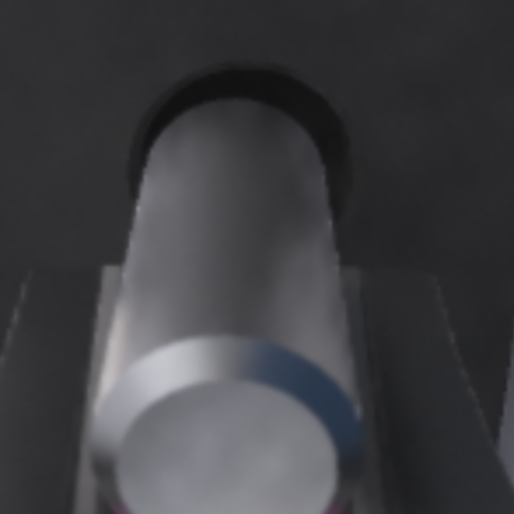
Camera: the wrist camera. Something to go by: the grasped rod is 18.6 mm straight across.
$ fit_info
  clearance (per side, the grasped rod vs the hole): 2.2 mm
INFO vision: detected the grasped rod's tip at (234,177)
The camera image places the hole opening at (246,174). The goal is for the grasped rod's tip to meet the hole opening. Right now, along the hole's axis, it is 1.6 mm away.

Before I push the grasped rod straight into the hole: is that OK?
Yes. It's lined up and straight, so guide it straight in.
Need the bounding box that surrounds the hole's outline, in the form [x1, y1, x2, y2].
[139, 71, 354, 271]
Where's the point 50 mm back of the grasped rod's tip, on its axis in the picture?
(226,453)
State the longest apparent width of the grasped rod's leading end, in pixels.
139 px
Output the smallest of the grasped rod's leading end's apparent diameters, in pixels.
128 px
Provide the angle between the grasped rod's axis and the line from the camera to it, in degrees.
22 deg
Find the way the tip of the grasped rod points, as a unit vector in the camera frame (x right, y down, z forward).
[0.00, -0.47, 0.88]
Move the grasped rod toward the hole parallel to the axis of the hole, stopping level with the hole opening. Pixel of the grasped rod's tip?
(234,171)
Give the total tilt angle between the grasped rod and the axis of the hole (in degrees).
0 deg
